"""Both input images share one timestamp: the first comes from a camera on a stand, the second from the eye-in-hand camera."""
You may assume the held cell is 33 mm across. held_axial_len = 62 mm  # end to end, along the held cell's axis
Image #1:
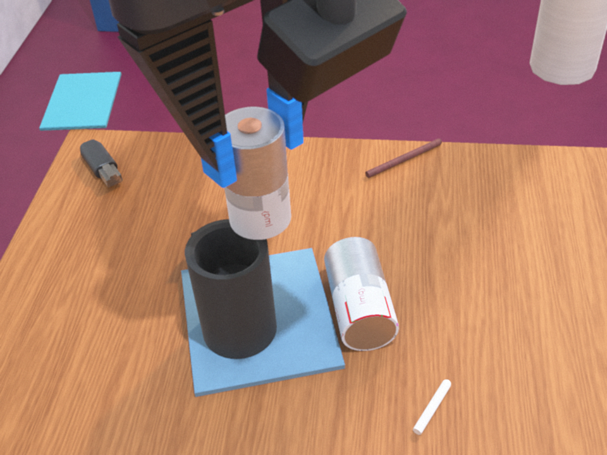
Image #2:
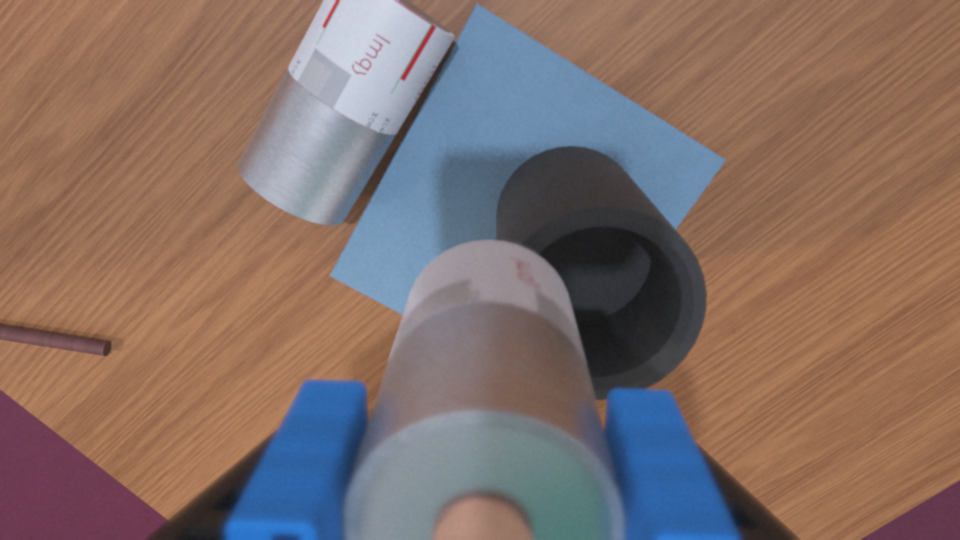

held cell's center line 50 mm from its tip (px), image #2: (484, 475)
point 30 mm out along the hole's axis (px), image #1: (219, 206)
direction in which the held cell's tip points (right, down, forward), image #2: [0.02, -0.35, 0.94]
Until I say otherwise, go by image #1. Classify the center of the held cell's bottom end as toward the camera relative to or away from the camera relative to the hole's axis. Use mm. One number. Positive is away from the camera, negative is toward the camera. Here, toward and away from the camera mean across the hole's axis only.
+11.9
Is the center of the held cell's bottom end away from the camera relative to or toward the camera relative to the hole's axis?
away
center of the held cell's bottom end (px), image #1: (260, 218)
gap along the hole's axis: 6.8 mm
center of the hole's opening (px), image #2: (600, 308)
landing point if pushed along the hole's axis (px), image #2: (489, 304)
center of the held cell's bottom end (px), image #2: (488, 317)
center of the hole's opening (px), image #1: (226, 247)
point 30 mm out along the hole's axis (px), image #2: (626, 380)
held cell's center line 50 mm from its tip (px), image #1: (251, 144)
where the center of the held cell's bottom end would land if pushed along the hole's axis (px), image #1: (261, 227)
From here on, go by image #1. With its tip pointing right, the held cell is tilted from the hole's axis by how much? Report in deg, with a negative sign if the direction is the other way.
0
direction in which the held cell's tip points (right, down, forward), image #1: [0.04, 0.71, 0.70]
